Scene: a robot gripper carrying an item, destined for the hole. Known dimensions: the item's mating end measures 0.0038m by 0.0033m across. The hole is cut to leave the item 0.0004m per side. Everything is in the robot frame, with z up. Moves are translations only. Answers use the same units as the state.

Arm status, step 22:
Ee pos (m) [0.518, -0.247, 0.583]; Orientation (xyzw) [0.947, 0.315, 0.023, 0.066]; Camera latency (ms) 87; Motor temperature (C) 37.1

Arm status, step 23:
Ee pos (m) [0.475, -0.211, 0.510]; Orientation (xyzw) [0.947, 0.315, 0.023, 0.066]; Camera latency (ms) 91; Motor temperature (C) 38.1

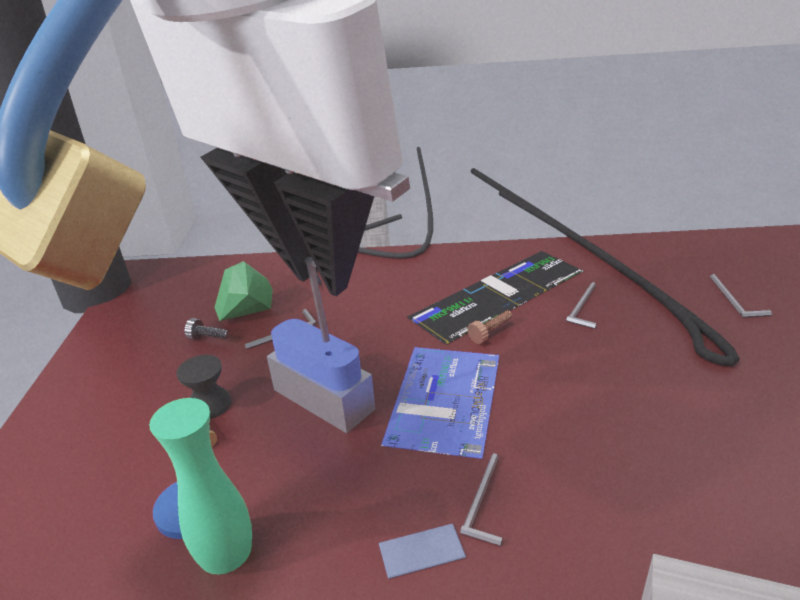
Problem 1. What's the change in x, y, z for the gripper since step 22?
[-0.043, 0.036, -0.073]

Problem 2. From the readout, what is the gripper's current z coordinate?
0.510 m

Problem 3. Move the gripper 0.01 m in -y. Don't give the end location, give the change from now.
[0.000, -0.010, 0.000]
